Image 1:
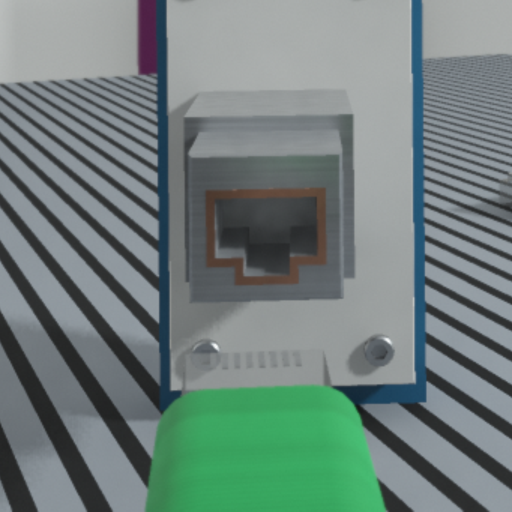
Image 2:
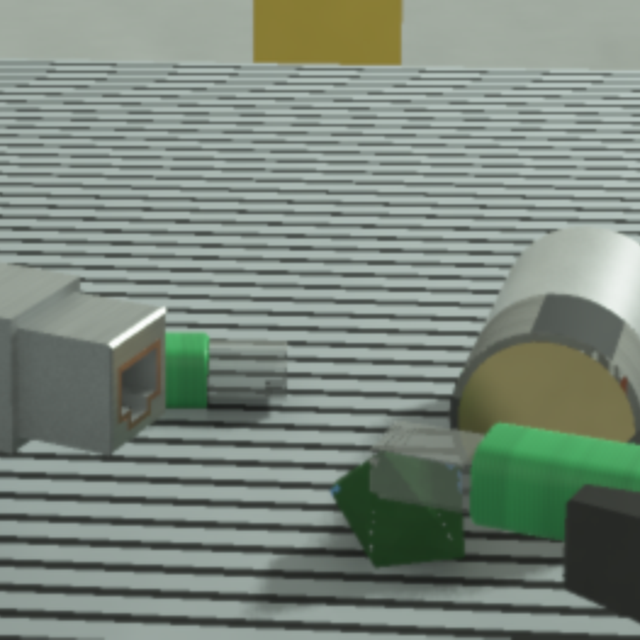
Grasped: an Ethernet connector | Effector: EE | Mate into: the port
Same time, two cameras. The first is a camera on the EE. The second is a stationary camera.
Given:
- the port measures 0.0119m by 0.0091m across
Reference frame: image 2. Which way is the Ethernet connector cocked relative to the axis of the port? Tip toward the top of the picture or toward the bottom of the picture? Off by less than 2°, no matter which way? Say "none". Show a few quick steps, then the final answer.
Tip at (382, 455)
20 mm back along its center line: (518, 478)
If it were straight, that would be at (516, 481)
The difference has a component of 3.2 px toward the top of the picture
At about 7.21 px/mm, that's 3.2 / 7.21 = 0.4 mm
Its rear end leans asin(0.4 / 20) = 1° that way, so its tip points toward the bottom of the picture
Final answer: none
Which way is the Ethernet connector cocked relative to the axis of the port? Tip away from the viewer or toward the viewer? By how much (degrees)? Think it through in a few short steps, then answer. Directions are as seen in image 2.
If it were straight, the Ethernet connector would be seen about 71° from end-on
It's seen about 74° from end-on
Its rear end leans 74 - 71 = 3° away from the viewer, so its tip points toward the viewer
Final answer: 3° toward
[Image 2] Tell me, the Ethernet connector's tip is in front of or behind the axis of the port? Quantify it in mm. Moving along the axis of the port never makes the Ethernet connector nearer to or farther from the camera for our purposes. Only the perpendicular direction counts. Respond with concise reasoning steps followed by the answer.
Image 2: tip at (382, 455), port at (139, 380)
Image 1: tip at (254, 389), port at (266, 227)
Let g be the gap along the axis, d the offset away from image 2's camera, and s the offset downward in image 2
s ≈ 3.9 mm
In image 2 it looks 36.4 mm out along the axis: 0.91 g + 0.42 d = 36.4
In image 1 it looks 0.6 mm across the axis (right is positive): 0.96 d - 0.29 s = 0.6
Solving: g = 39.2 mm, d = 1.8 mm
Final answer: 1.8 mm behind
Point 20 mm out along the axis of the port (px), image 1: (260, 274)
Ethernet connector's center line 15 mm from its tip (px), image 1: (259, 467)
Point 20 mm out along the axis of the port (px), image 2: (260, 404)
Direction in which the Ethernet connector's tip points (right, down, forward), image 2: [-0.91, -0.09, 0.41]
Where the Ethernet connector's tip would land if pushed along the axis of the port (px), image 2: (139, 407)
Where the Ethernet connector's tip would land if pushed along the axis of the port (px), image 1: (267, 264)
